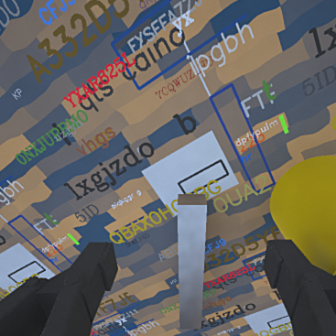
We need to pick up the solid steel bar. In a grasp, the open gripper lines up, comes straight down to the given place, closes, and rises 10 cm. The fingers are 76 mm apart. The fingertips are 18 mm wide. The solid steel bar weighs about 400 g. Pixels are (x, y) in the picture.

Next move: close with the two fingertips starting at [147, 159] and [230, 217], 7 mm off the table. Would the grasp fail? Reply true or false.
true
